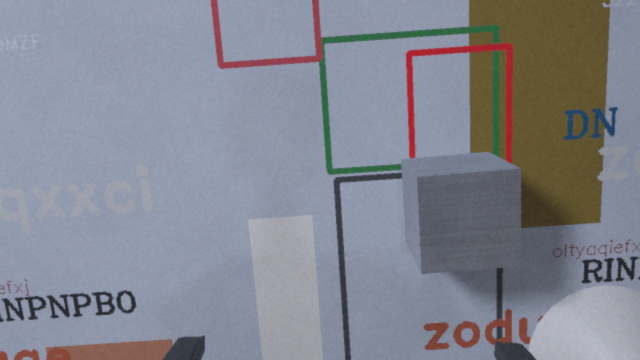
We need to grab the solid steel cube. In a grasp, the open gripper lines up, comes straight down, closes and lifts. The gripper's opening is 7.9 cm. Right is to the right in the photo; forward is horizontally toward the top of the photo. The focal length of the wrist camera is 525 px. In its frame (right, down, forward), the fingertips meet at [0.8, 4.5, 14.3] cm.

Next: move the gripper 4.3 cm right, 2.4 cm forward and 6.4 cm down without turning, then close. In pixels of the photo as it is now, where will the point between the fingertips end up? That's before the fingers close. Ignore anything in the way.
[454, 200]

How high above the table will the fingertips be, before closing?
1.5 cm

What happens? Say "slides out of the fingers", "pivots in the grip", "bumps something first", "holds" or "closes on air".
holds
